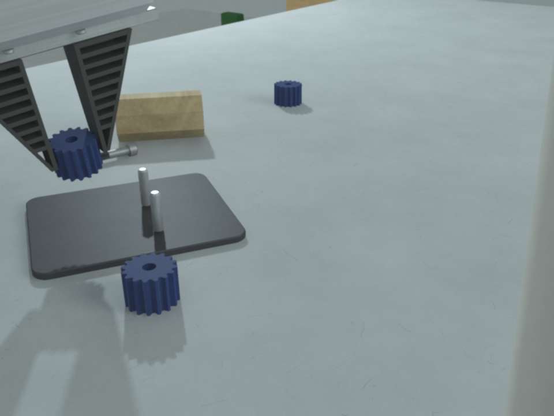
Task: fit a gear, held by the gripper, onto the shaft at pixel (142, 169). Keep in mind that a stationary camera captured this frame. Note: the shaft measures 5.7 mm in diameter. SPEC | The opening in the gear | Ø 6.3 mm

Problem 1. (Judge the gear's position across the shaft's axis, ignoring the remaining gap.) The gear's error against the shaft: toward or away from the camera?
Toward
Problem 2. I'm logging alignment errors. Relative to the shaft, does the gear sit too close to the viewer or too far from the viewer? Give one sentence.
It sits too close to the viewer.
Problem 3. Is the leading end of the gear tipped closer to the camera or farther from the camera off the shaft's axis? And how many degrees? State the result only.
Farther, 11°
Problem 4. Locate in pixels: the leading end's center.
[79, 167]
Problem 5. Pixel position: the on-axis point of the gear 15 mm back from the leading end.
[72, 143]
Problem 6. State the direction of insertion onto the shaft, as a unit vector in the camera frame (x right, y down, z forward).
[0.00, 0.89, 0.45]
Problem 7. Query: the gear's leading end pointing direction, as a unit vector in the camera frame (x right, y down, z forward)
[0.03, 0.78, 0.62]
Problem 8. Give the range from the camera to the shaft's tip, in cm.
35.8 cm
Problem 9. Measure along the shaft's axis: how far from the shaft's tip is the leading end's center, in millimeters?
9.1 mm
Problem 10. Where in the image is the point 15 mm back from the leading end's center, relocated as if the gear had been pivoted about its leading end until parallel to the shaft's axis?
[75, 141]
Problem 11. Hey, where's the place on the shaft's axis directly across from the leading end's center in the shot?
[140, 154]
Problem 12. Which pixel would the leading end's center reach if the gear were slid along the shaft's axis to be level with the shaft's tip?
[81, 183]
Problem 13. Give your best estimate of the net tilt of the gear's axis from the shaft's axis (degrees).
12°
